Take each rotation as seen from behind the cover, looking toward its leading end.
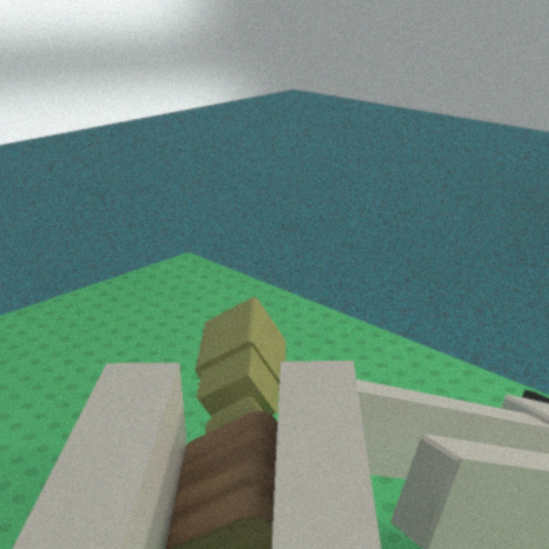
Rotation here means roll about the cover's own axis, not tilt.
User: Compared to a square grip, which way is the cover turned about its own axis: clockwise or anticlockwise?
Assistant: anticlockwise
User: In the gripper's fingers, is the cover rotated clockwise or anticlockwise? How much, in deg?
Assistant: 29° anticlockwise
